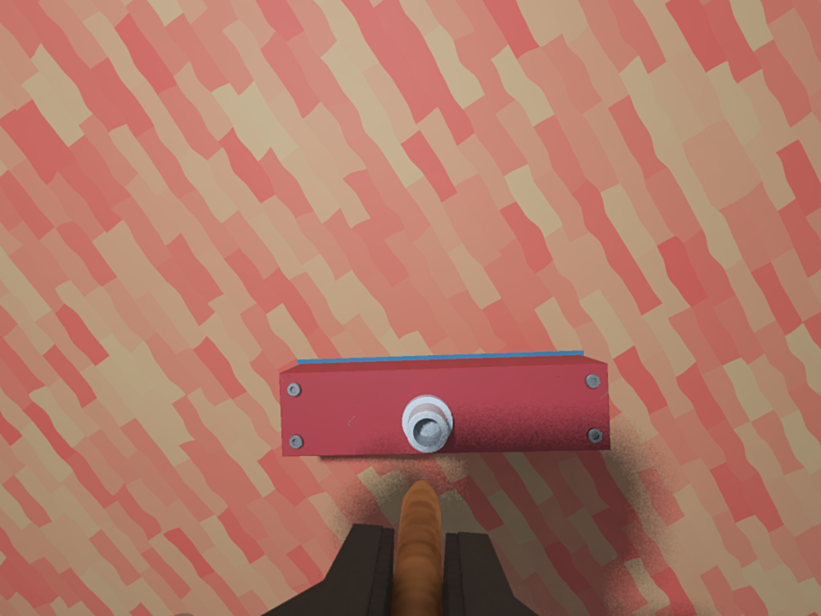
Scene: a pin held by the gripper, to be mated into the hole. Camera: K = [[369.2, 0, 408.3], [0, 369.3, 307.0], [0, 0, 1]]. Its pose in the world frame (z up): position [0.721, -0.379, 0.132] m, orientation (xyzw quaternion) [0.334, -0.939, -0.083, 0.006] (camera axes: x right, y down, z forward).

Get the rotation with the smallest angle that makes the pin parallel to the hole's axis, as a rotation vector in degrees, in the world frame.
[9, 6, 0]
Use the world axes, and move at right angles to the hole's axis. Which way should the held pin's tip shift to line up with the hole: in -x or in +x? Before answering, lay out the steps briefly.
Move right ≈ 1.1 mm, along [-0.78, -0.62, 0.01]
Move away from the camera ≈ -3.5 mm, along [-0.61, 0.78, 0.16]
x: 1.1 × -0.78 + -3.5 × -0.61 = 1.3 mm
Final answer: +x
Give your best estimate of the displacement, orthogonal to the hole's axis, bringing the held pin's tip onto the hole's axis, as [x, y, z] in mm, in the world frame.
[1.2, -3.4, -0.5]
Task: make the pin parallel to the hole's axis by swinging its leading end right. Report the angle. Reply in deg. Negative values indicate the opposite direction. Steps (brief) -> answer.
Leading end at (421, 489)
20 mm back along its center line: (418, 566)
If it were straight, that would be at (420, 546)
The difference has a component of 1.2 px left
At about 5.72 px/mm, that's 1.2 / 5.72 = 0.2 mm
Its back end leans asin(0.2 / 20) = 1° that way, so its leading end points right
Final answer: -1
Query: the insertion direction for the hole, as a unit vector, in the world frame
[-0.10, 0.12, -0.99]
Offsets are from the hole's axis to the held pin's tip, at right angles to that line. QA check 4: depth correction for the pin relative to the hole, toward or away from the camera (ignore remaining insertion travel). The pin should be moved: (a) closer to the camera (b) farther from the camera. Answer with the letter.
a
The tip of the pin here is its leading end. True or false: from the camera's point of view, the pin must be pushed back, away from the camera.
False
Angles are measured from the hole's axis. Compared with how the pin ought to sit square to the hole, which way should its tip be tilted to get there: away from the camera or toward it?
Away from the camera
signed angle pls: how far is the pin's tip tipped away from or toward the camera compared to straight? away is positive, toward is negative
-11°
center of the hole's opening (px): (427, 432)
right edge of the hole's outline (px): (441, 432)
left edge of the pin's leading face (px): (411, 488)
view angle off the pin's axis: 37°
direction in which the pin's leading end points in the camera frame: [0.07, -0.19, 0.98]
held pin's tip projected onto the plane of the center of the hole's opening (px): (423, 443)
